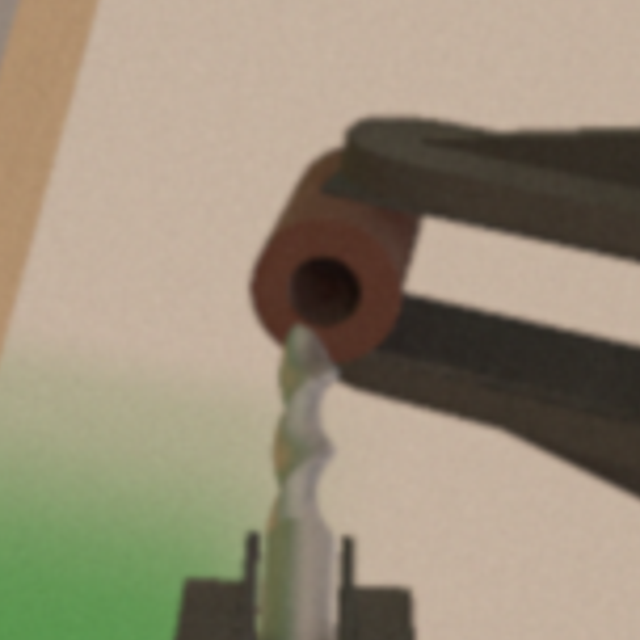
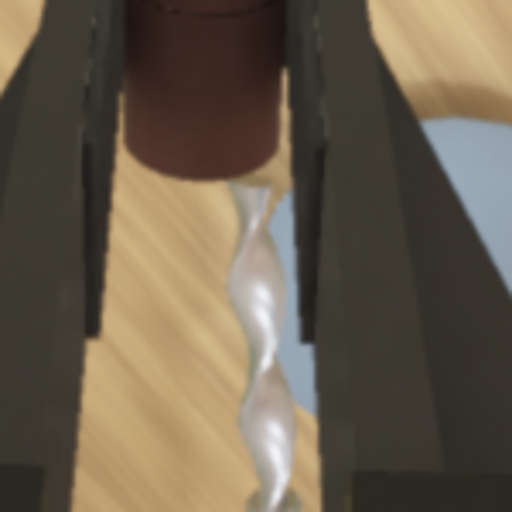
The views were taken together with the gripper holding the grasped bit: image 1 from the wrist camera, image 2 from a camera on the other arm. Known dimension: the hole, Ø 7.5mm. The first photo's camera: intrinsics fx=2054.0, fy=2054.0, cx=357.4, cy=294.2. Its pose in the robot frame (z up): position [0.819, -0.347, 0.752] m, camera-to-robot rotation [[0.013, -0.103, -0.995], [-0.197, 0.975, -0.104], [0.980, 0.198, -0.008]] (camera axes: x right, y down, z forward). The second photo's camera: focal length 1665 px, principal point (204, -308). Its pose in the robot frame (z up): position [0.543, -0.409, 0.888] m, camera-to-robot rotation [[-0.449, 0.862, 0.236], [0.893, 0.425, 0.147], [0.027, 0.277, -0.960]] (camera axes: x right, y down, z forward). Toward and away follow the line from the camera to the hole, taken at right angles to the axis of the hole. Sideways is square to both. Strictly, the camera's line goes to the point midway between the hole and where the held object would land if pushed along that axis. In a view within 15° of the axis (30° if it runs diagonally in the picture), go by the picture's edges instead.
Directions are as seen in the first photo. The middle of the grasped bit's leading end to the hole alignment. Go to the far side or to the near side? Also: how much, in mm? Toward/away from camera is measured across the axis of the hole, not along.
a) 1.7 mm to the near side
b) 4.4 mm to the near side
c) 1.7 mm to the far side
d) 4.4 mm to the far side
b
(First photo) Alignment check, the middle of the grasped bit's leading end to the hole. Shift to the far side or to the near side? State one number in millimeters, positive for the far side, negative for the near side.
-4.4
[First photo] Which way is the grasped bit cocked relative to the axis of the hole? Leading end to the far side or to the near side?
near side
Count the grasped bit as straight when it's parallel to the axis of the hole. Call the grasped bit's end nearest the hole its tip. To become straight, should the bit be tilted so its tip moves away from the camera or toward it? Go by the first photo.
It should be tilted so its tip moves away from the camera.
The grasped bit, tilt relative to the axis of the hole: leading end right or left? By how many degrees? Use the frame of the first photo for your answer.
left, 8°
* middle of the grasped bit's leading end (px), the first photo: (310, 350)
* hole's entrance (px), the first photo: (324, 291)
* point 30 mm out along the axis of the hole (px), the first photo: (279, 401)
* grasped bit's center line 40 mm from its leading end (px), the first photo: (298, 578)
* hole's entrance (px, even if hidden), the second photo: (201, 135)
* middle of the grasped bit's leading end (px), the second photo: (246, 179)
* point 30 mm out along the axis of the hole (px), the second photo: (193, 392)
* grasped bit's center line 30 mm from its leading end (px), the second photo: (269, 456)
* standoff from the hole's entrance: 4.8 mm
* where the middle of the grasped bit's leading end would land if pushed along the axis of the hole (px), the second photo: (248, 136)
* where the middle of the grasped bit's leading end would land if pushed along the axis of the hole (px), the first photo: (316, 333)
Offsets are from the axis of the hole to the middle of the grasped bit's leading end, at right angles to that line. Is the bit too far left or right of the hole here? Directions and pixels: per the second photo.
right
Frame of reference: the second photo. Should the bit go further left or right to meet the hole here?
left
